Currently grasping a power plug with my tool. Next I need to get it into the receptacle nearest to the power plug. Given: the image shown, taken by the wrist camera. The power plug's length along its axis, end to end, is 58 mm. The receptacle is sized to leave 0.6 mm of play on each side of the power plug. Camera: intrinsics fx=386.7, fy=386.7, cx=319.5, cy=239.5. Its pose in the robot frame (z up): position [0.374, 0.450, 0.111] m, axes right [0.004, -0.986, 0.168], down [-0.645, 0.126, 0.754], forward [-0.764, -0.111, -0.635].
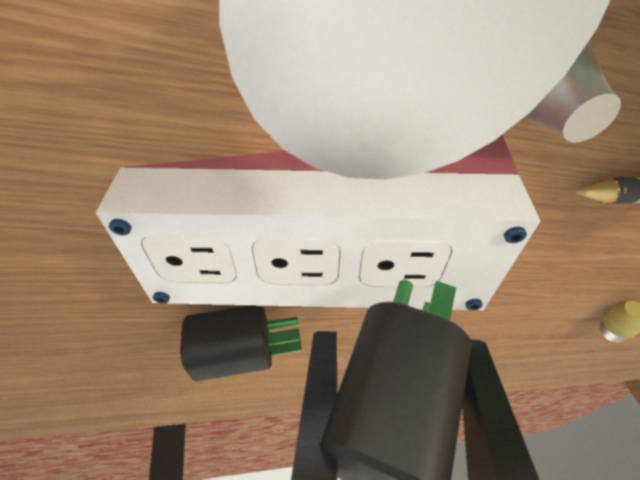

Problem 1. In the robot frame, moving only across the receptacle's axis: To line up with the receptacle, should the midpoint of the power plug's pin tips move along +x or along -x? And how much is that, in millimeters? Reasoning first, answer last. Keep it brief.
Move right ≈ -5.4 mm, along [0.27, -0.95, 0.18]
Move to the far side ≈ -1.3 mm, along [-0.96, -0.26, 0.05]
x: -5.4 × 0.27 + -1.3 × -0.96 = -0.2 mm
Answer: 0.2 mm -x
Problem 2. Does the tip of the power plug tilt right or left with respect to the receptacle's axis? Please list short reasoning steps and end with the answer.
Tip at (424, 289)
50 mm back along its center line: (382, 449)
If it were straight, that would be at (455, 465)
The difference has a component of 69.2 px left
At about 4.19 px/mm, that's 69.2 / 4.19 = 16.5 mm
Its tail end leans asin(16.5 / 50) = 19° that way, so its tip points right
Answer: right
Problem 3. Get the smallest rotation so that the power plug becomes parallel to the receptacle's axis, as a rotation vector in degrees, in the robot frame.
[20, 0, 0]
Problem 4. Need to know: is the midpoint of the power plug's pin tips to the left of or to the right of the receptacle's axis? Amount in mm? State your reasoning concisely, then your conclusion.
Tip at (424, 289), receptacle at (403, 265)
Gap along the axis ≈ 9.5 mm
Pushed straight in, it lands at (419, 265)
Its miss has a component of 16.4 px right
Scale that way ≈ 3.02 px/mm
Offset = 16.4 / 3.02 = 5.4 mm
Answer: 5.4 mm right
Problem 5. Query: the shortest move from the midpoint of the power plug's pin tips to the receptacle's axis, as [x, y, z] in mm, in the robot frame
[-0.2, 5.5, -1.1]
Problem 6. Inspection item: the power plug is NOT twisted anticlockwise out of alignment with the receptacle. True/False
True
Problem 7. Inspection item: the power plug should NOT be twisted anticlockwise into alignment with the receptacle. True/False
False
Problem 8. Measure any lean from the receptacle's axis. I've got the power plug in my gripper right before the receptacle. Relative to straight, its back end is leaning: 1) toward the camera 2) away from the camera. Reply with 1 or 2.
1
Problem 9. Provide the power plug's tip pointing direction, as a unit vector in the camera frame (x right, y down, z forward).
[0.36, -0.71, 0.60]
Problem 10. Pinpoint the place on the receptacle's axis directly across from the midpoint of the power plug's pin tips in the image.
(406, 289)
